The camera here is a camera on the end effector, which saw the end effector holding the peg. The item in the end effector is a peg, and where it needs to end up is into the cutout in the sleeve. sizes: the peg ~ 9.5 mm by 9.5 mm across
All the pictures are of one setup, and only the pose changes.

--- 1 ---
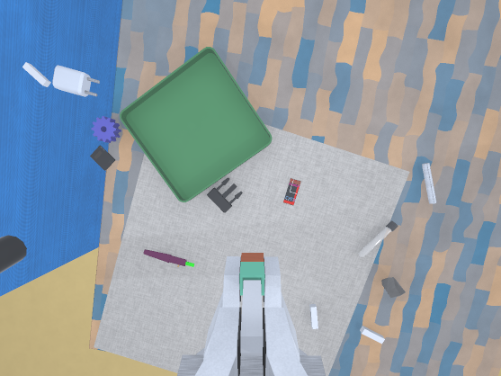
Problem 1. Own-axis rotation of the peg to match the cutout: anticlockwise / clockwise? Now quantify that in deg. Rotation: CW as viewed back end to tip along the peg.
0°
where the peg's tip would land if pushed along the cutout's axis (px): [252, 285]

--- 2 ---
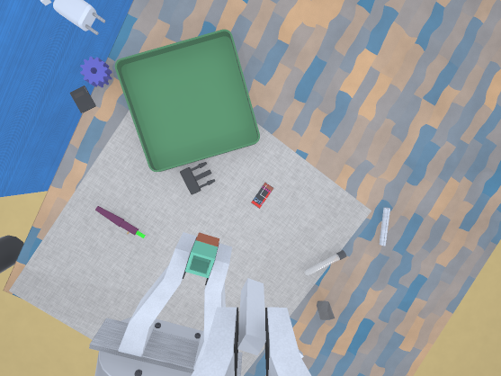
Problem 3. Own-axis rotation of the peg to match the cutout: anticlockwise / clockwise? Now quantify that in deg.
anticlockwise, 4°
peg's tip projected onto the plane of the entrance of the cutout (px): [252, 280]
